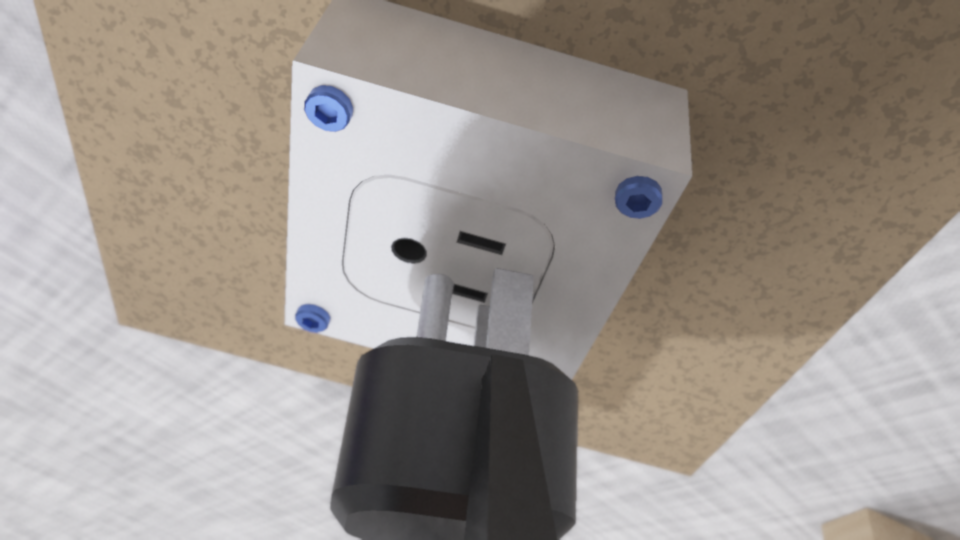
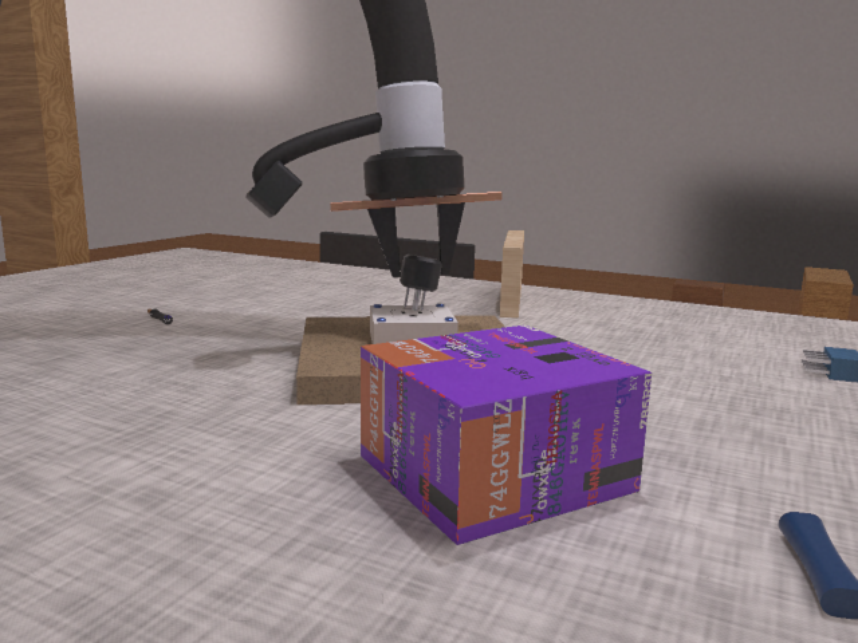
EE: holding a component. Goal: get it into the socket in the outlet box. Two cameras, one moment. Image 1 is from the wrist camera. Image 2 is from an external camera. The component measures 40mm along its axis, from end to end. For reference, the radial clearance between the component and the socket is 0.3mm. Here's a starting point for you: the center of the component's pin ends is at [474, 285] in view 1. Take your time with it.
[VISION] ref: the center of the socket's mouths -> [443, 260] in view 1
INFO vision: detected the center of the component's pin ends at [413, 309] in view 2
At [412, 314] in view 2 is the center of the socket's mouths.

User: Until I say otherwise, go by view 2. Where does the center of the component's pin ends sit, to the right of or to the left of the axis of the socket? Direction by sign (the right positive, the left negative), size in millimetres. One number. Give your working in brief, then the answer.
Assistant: Tip at [413, 309], socket at [412, 314]
Gap along the axis ≈ 2.2 mm
Pushed straight in, it lands at [413, 312]
Its miss has a component of 1.1 px to the right
Scale that way ≈ 1.33 px/mm
Offset = 1.1 / 1.33 = 0.8 mm
So: 0.8
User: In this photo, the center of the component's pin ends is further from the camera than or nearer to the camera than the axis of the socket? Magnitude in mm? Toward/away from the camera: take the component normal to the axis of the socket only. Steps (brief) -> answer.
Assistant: View 2: tip at [413, 309], socket at [412, 314]
View 1: tip at [474, 285], socket at [443, 260]
Let g be the gap along the axis, d the offset away from view 2's camera, and s the offset to the right in view 2
s ≈ 0.8 mm
In view 2 it looks 3.6 mm out along the axis: 0.97 g + 0.23 d = 3.6
In view 1 it looks 6.1 mm across the axis (right is positive): 0.99 d - 0.11 s = 6.1
Solving: g = 2.2 mm, d = 6.3 mm
So: further, 6.3 mm
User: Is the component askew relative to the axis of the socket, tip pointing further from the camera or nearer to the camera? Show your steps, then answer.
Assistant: If it were straight, the component would be seen about 77° from end-on
It's seen about 85° from end-on
Its tail end leans 85 - 77 = 8° further from the camera, so its tip points nearer to the camera
So: nearer
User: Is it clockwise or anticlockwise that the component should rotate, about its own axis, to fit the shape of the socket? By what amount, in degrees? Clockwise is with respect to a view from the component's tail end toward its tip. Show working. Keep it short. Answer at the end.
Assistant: Across its tip, its midline runs from [404, 307] to [422, 311]
Matched to the socket, that would run from [404, 307] to [422, 310]
So it's rolled about 1° clockwise
So: anticlockwise, 1°
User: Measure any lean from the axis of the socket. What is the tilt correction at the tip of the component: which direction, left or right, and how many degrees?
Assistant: Right, 9°
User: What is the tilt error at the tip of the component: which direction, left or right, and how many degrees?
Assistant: Left, 9°
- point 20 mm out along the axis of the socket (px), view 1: [416, 357]
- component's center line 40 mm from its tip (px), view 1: [447, 537]
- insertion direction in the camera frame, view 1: [0.16, -0.72, 0.67]
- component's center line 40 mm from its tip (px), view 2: [423, 257]
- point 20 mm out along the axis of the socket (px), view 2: [412, 287]
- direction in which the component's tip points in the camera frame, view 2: [-0.18, 0.98, 0.11]
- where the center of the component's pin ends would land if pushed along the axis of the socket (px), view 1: [476, 276]
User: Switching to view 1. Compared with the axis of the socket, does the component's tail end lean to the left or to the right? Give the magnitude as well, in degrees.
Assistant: right, 6°
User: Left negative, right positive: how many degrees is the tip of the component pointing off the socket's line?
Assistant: -6°
